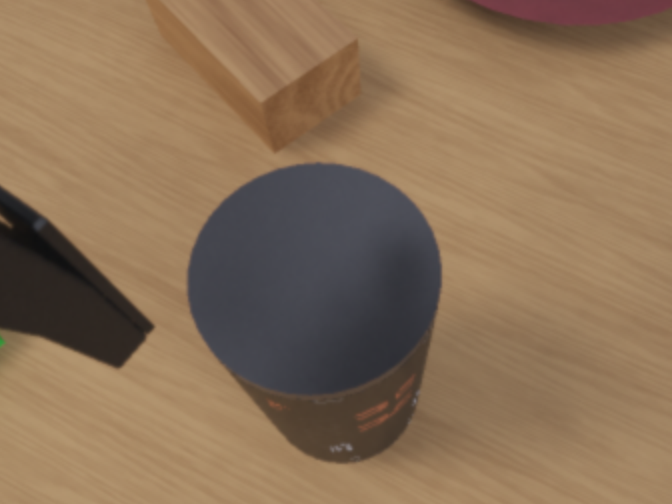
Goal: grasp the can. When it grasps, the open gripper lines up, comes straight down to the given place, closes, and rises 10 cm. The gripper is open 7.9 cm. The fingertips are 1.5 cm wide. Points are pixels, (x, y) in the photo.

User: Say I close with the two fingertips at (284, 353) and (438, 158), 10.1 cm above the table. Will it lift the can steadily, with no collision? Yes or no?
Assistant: No
